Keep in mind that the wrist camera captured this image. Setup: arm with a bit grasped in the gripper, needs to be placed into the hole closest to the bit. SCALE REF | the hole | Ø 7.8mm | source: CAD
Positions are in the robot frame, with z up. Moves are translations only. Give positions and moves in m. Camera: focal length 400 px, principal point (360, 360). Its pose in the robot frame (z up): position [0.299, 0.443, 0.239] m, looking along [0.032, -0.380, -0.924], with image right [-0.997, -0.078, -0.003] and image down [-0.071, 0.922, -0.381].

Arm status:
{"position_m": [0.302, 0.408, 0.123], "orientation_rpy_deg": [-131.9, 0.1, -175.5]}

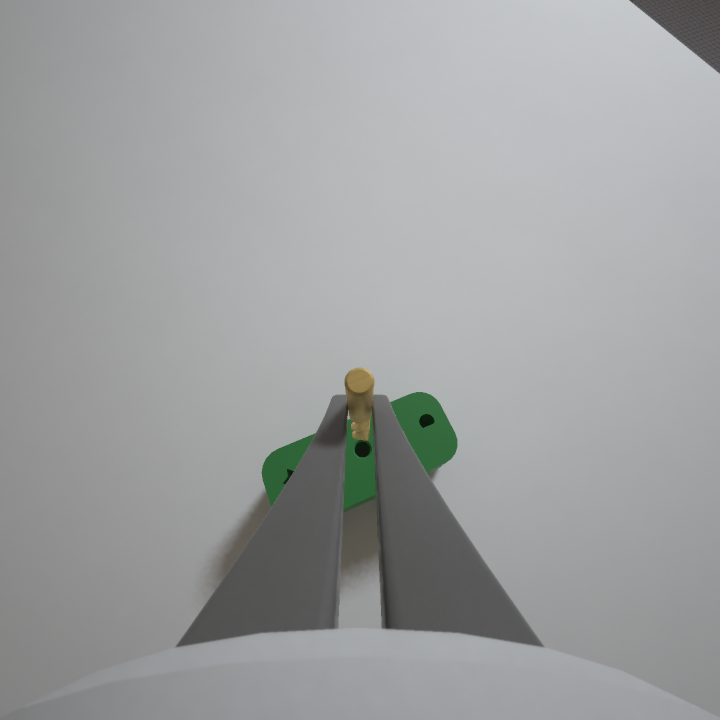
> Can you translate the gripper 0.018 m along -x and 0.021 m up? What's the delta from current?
[-0.018, 0.000, 0.021]
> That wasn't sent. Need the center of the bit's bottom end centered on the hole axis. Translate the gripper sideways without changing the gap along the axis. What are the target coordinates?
[0.301, 0.407, 0.123]
